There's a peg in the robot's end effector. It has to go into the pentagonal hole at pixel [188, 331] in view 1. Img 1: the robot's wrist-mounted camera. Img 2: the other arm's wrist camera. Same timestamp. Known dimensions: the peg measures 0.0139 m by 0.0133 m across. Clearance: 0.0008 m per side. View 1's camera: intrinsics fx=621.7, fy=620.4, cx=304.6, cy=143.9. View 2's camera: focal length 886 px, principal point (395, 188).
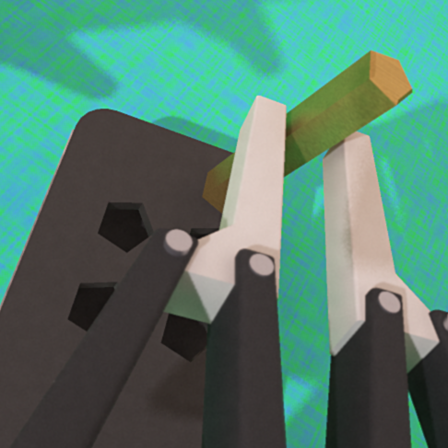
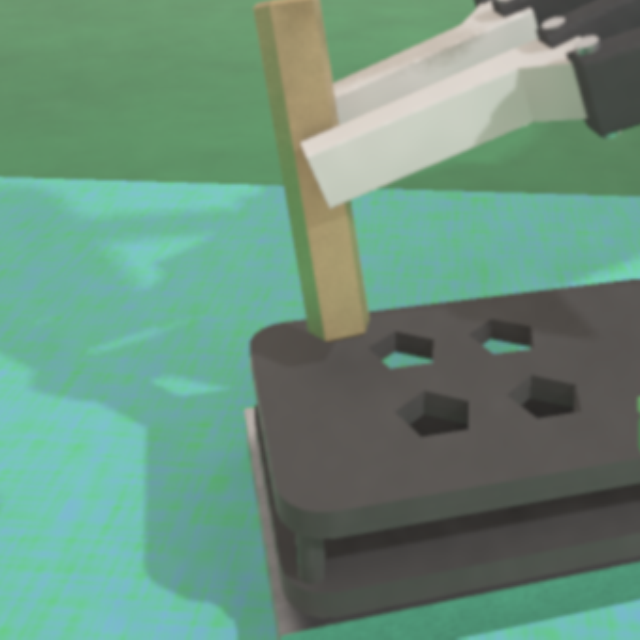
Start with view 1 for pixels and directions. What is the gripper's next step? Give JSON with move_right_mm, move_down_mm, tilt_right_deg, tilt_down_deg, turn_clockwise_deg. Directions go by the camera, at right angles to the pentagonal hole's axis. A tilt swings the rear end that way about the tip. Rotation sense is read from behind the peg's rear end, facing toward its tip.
{"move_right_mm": -3.9, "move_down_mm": 39.2, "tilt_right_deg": -13, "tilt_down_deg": 3, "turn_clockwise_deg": 0}

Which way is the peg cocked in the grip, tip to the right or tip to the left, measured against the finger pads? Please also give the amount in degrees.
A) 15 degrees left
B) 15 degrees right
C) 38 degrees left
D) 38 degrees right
A
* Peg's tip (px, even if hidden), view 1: (220, 193)
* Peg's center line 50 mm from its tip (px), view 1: (327, 119)
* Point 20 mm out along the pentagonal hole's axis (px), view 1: (210, 317)
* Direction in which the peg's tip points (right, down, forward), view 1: [-0.62, 0.42, 0.67]
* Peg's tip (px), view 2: (341, 331)
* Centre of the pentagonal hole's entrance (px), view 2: (503, 335)
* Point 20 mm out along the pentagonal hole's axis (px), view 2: (507, 259)
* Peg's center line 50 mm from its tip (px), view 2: (304, 106)
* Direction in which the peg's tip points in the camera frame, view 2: [0.14, 0.97, 0.19]
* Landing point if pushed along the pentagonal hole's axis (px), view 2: (342, 363)
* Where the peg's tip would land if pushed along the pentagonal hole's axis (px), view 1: (211, 202)
